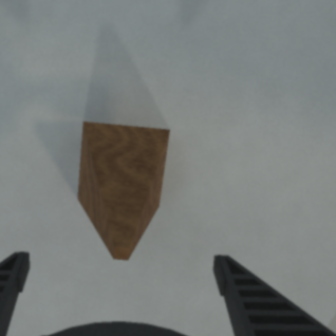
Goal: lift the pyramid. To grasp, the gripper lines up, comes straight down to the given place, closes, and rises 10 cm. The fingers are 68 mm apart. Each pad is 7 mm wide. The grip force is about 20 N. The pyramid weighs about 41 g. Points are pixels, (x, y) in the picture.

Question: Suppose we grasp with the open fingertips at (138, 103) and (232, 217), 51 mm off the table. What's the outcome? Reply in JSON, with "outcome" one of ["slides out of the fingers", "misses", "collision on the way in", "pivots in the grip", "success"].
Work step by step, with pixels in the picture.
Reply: Way in: clear.
Between the pads: nothing. They close 19 mm to the side of it.
Answer: {"outcome": "misses"}
